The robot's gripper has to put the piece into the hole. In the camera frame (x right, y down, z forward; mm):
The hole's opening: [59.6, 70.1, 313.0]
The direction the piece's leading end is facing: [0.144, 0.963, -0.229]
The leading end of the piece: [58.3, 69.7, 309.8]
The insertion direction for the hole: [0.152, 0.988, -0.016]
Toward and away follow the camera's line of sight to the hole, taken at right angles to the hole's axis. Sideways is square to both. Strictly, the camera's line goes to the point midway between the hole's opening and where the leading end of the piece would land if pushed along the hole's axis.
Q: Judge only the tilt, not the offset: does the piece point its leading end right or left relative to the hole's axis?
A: right

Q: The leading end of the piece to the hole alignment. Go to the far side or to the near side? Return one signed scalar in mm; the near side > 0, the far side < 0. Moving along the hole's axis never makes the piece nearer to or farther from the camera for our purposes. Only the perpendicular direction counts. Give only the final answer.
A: -3

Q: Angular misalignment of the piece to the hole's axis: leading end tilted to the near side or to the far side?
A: near side

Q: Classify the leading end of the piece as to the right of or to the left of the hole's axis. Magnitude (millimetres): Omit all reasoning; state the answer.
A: left, 1 mm
